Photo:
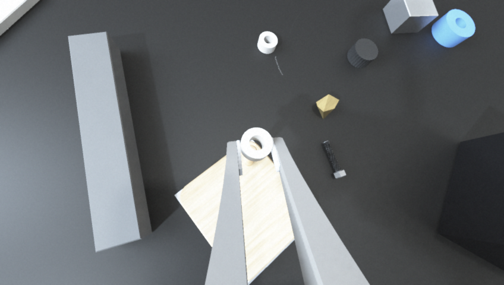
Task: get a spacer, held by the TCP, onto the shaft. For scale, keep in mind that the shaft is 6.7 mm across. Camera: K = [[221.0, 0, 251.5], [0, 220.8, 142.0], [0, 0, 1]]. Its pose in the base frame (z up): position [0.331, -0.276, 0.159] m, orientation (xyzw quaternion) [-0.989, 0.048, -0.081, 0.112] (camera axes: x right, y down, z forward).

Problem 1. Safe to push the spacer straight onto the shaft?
No. Tilt the spacer's tail end 3° left, pivoting on its leading end. Shift the spacer 1 mm left and 2 mm away from the camera. Then push it straight on.
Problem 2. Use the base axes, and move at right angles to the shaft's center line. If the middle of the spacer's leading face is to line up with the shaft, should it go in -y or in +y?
+y
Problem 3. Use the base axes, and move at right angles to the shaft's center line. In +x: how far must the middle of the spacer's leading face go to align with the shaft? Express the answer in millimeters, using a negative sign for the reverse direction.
0
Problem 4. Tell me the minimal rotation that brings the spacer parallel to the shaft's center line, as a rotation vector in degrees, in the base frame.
[-3, -3, 0]
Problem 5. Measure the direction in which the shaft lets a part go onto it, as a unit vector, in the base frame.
[0.06, -0.10, -0.99]
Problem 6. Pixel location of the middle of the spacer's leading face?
(254,146)
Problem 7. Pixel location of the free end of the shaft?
(251,150)
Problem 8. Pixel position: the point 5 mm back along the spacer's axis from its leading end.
(256,144)
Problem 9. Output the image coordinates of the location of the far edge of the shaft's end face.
(252,145)
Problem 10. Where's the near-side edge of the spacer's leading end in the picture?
(250,160)
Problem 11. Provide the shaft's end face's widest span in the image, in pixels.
10
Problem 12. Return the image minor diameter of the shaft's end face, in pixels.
10
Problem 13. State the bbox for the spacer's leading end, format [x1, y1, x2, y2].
[239, 132, 269, 161]
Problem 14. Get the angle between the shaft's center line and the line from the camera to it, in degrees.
17
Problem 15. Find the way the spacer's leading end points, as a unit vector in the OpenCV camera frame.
[-0.13, 0.27, 0.95]
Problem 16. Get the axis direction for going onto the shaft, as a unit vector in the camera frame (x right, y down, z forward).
[-0.08, 0.32, 0.95]
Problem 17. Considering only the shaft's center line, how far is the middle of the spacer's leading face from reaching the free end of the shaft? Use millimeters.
14 mm
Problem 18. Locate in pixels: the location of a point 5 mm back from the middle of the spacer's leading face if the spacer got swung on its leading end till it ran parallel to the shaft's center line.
(255,143)
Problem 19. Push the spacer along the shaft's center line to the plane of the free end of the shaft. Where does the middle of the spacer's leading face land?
(252,154)
